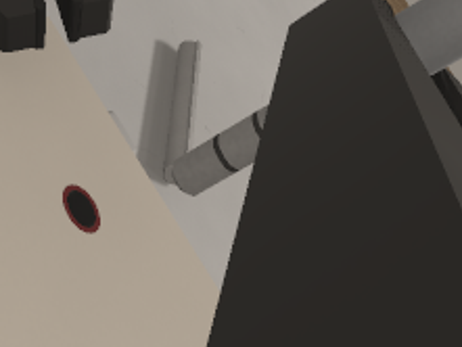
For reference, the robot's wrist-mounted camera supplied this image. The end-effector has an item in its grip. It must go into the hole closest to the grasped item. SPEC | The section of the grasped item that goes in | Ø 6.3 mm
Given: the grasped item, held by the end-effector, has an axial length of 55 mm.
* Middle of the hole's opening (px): (81, 208)
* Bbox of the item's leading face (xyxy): [172, 167, 190, 193]
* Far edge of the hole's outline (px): (91, 203)
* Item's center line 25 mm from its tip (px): (311, 104)
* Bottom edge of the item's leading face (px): (188, 192)
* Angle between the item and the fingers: 86°
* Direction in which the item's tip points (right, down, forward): [-0.74, 0.52, 0.42]
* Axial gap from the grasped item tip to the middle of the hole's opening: 20.7 mm
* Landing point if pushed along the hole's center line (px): (86, 239)
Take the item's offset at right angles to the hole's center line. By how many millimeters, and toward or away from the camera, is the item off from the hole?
3.5 mm toward the camera.
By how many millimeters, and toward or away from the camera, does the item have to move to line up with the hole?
3.5 mm away from the camera.
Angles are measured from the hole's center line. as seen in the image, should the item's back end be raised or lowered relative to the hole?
it should be raised.
